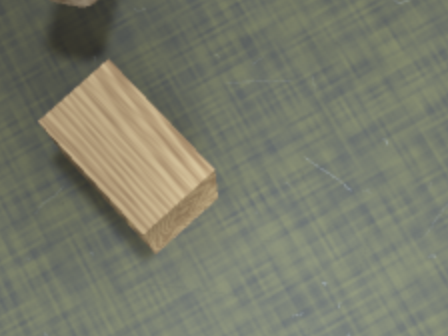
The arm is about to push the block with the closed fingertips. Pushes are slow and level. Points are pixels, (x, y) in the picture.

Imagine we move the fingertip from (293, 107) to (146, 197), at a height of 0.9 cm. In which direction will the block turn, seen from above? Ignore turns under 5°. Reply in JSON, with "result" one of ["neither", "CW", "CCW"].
{"result": "CW"}
